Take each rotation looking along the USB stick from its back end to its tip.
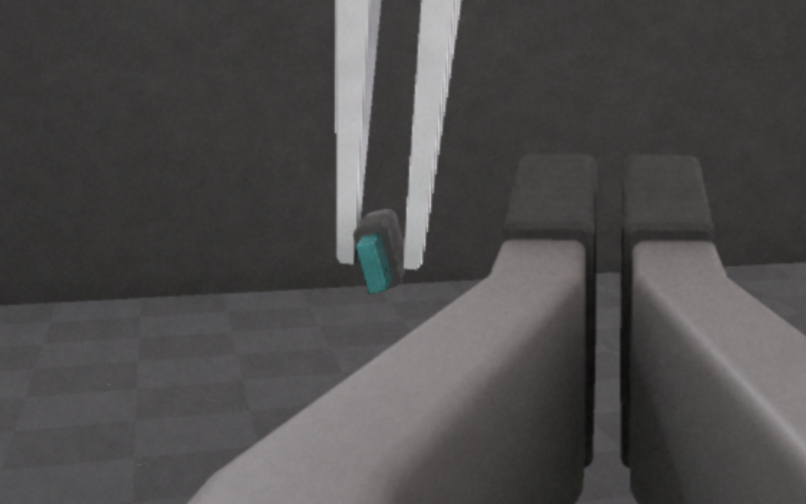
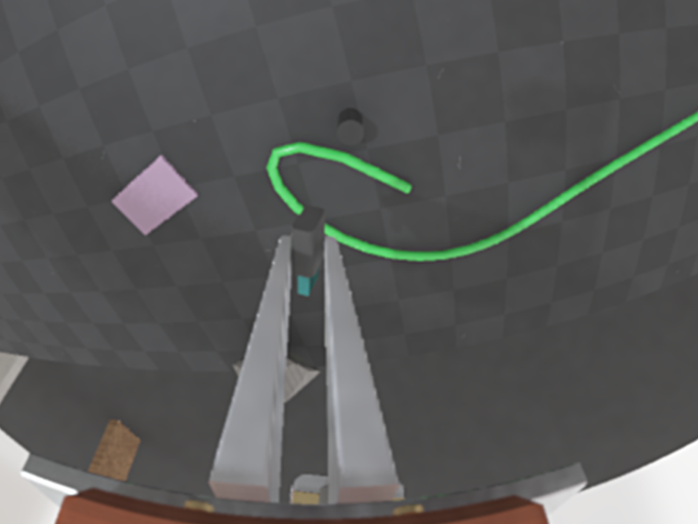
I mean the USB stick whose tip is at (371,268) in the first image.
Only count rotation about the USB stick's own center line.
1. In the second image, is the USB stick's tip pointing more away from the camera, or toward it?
Away
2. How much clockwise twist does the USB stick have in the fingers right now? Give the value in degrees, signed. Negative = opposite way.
19
